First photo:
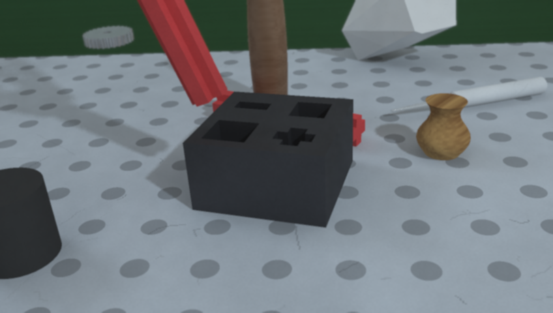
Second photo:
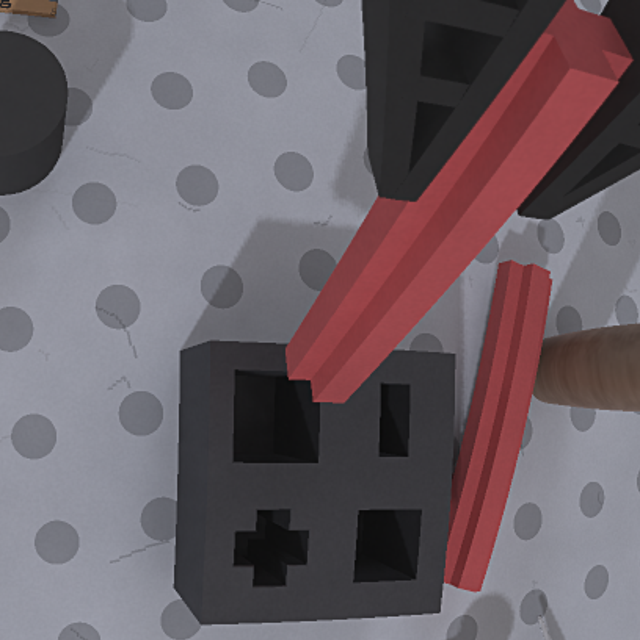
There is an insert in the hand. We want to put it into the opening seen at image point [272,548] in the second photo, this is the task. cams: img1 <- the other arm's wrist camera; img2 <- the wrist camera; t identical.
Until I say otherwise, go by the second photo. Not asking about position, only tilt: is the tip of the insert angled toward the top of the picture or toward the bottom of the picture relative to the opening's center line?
Down
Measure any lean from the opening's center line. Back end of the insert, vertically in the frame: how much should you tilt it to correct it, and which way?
20°, down
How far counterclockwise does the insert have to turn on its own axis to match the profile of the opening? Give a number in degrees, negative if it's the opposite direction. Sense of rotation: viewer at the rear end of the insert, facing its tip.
0
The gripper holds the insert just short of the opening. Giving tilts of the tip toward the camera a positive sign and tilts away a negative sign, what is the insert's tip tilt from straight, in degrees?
-7°
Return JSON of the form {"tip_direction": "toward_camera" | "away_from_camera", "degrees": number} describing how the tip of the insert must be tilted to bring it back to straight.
{"tip_direction": "toward_camera", "degrees": 7}
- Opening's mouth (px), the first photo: (293, 136)
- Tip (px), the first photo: (210, 97)
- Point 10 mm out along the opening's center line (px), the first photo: (292, 112)
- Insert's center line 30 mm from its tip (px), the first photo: (175, 29)
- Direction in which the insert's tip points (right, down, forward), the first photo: [0.40, 0.84, 0.36]
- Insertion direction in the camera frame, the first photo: [0.05, 0.88, 0.46]
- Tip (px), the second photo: (324, 365)
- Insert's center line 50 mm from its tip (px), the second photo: (436, 213)
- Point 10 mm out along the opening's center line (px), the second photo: (288, 558)
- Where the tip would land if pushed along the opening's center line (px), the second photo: (302, 367)
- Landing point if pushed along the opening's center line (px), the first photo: (213, 123)
